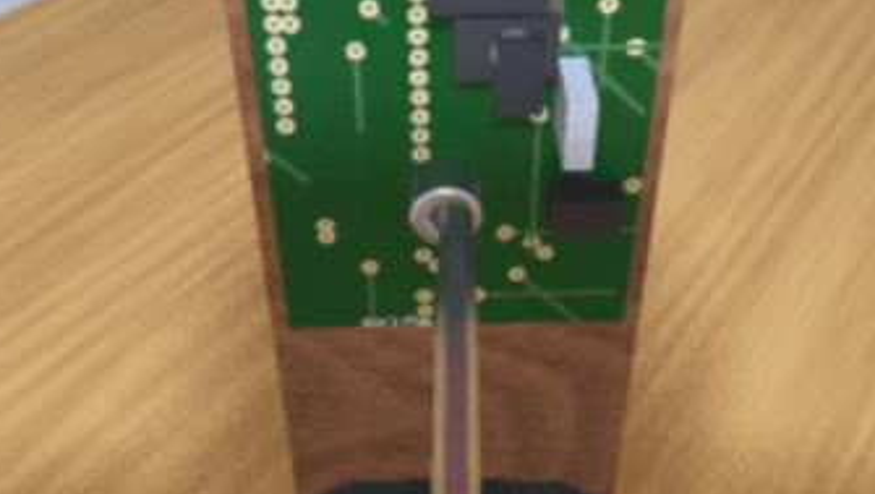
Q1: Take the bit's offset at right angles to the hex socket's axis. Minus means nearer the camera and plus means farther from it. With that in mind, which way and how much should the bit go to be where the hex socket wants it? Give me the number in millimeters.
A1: +2.4 mm

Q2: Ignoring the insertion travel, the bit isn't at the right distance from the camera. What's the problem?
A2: It's too close to the camera.

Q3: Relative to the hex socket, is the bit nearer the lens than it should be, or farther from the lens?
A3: Nearer

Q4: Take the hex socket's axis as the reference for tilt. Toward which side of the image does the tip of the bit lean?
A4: Right

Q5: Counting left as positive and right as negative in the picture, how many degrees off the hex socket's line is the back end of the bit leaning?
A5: 2°

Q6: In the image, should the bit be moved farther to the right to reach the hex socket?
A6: No

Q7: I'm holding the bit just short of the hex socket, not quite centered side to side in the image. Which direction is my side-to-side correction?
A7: Leftward.

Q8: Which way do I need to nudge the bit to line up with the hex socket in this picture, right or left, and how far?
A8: Left, 1.0 mm
